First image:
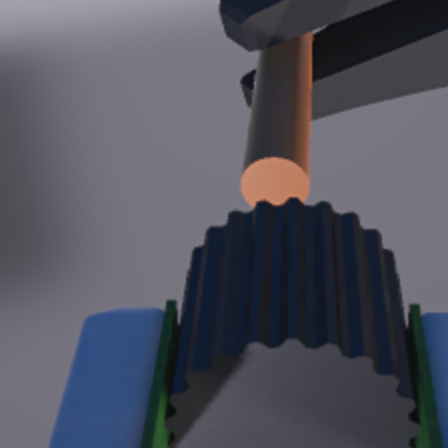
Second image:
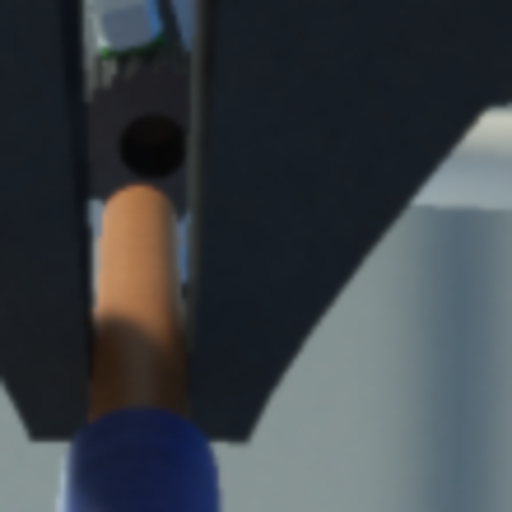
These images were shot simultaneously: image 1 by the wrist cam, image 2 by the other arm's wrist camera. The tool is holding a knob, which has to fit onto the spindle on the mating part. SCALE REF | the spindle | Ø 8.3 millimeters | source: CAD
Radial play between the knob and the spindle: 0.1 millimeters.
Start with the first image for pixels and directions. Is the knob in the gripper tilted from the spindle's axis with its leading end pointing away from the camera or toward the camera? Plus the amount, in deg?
1 degree toward

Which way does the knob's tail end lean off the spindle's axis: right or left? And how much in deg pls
1 degree right

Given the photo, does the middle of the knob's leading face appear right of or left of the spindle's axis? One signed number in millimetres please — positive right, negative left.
3

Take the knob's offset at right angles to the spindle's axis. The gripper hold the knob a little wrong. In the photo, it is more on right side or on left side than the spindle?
Right side

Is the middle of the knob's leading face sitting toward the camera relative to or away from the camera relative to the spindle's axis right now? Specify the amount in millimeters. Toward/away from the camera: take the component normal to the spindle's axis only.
3 mm toward

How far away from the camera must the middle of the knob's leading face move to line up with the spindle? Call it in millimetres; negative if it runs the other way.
3
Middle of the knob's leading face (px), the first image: (292, 281)
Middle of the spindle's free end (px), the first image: (274, 186)
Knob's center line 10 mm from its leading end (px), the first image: (292, 361)
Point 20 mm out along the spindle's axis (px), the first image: (265, 306)
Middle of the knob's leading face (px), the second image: (153, 147)
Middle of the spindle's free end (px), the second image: (139, 221)
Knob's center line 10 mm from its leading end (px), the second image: (150, 124)
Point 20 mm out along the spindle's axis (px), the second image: (139, 169)
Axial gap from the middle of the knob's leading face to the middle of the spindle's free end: 19 mm
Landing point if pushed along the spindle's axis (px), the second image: (155, 195)
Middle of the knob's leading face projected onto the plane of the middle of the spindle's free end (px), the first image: (297, 169)
